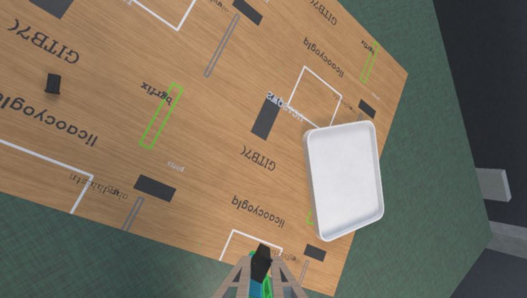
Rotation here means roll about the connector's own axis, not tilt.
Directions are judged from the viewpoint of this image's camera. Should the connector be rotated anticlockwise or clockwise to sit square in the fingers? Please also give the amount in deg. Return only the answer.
Anticlockwise, 26.3°
